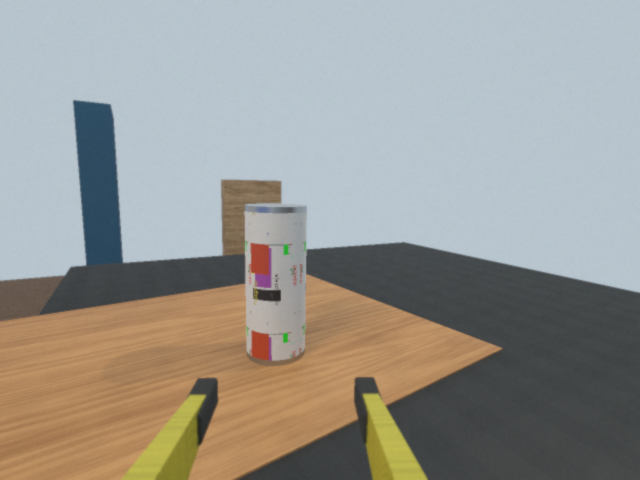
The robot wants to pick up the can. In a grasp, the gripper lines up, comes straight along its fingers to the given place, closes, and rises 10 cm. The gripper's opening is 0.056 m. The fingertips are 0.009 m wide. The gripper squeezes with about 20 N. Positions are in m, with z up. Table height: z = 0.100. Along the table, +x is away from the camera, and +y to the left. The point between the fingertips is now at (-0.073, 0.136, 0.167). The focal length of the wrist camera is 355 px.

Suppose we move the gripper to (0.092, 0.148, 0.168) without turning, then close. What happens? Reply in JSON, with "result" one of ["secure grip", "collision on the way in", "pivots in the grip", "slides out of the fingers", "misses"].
{"result": "collision on the way in"}

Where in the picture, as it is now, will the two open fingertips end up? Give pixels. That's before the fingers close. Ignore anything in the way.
(257, 281) and (321, 281)

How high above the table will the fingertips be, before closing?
0.068 m
